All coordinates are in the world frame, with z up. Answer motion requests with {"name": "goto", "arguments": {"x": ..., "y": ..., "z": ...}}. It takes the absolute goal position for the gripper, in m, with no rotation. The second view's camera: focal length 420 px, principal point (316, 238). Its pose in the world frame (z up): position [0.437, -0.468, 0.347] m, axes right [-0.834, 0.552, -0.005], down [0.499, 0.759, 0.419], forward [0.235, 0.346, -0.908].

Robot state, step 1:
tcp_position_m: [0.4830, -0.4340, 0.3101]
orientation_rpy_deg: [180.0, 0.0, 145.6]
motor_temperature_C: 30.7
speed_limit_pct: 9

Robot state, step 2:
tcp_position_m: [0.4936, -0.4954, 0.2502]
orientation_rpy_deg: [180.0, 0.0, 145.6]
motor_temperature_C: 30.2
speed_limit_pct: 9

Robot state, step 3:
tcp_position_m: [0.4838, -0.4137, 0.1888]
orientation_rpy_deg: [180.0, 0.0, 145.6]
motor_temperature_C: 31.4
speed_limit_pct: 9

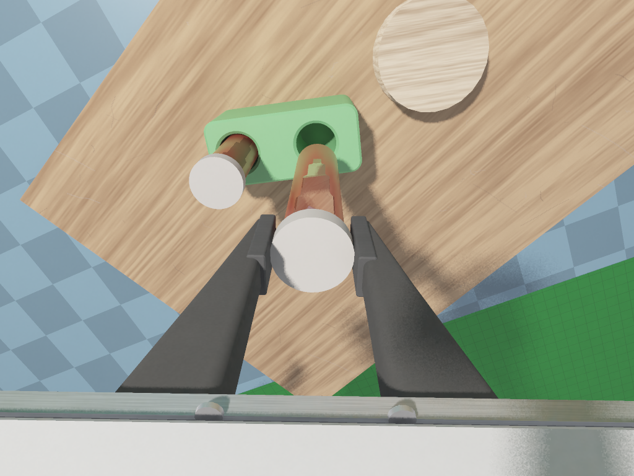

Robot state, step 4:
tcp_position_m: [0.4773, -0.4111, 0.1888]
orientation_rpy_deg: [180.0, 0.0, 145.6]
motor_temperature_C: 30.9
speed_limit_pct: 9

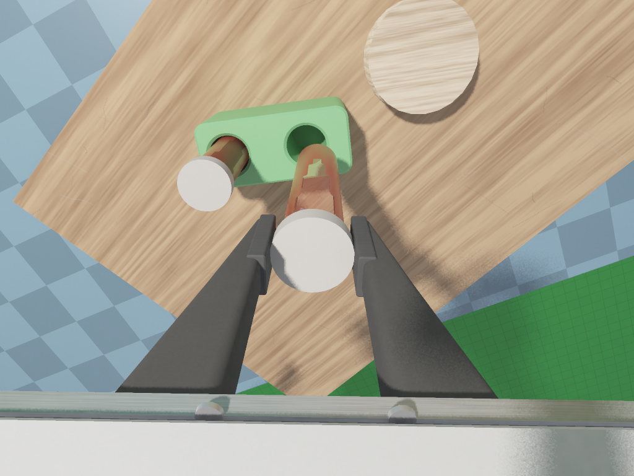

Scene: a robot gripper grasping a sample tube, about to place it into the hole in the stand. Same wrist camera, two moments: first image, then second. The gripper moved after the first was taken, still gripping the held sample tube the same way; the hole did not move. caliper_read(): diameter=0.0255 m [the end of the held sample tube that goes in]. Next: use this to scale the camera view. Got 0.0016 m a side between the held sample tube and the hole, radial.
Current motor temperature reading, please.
30.9 C
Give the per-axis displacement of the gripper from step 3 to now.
[-0.0065, 0.0026, 0.0000]
